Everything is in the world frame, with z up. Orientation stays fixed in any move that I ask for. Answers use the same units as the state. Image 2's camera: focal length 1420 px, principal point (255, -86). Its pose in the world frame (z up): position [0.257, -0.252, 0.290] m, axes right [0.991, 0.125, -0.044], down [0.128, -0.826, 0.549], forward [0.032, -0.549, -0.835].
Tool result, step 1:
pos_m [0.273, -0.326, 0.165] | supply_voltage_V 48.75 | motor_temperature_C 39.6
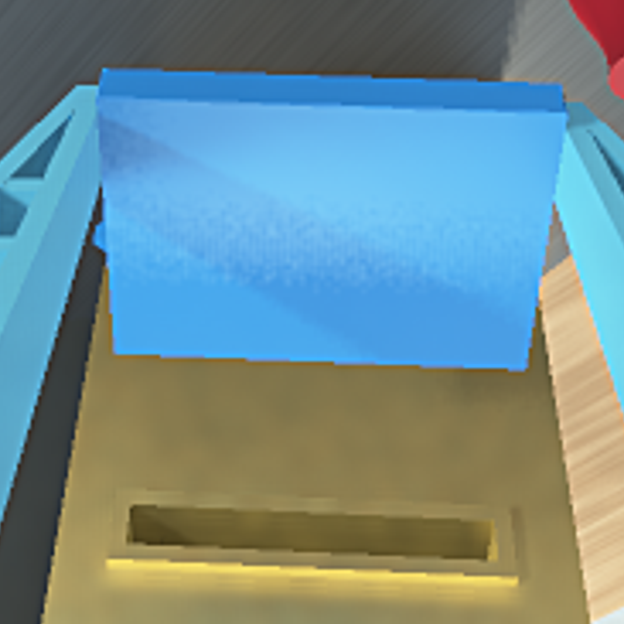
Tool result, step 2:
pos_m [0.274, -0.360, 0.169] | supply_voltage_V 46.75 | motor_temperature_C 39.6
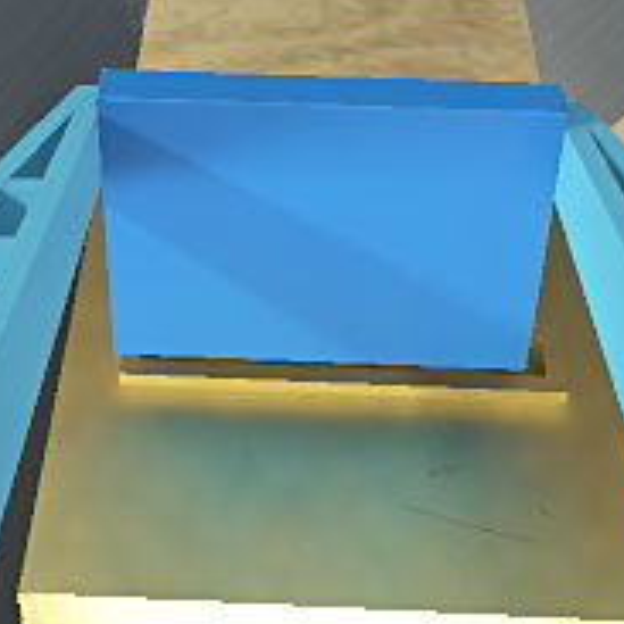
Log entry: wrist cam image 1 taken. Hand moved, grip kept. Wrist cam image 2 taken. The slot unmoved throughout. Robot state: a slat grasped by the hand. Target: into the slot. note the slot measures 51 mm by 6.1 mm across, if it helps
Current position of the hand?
[0.274, -0.360, 0.169]

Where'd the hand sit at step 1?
[0.273, -0.326, 0.165]

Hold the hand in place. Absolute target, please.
[0.274, -0.360, 0.169]
